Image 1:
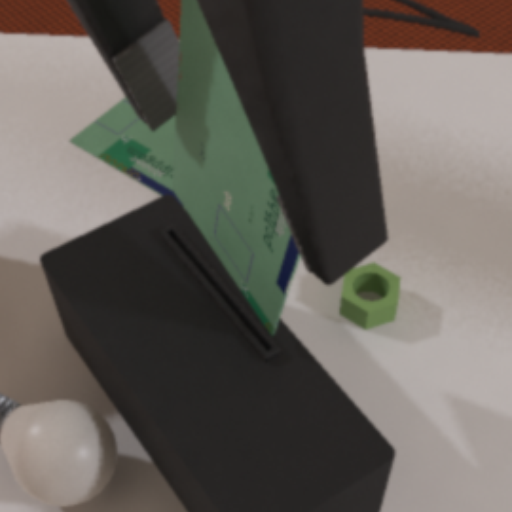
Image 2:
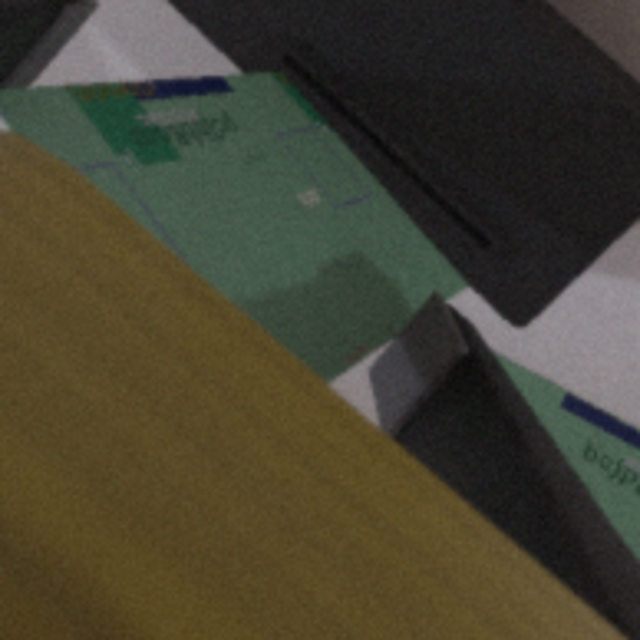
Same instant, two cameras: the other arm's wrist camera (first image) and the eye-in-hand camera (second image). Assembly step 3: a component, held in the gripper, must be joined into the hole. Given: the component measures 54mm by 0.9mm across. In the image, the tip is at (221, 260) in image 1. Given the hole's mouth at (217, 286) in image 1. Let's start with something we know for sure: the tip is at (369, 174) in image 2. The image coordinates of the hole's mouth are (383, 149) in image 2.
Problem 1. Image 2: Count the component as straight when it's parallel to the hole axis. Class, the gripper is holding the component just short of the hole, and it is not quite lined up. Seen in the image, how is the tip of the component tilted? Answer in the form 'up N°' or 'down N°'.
down 9°
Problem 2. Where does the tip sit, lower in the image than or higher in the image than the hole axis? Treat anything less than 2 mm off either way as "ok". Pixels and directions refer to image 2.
Lower
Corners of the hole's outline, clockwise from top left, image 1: (167, 232), (172, 229), (272, 346), (266, 349)
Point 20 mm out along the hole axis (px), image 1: (213, 239)
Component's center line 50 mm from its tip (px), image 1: (240, 151)
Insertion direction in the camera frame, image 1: [0.02, 0.52, 0.86]
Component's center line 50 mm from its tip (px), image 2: (243, 212)
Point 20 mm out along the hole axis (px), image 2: (363, 179)
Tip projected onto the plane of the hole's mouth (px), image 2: (378, 161)
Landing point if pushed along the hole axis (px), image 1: (223, 280)
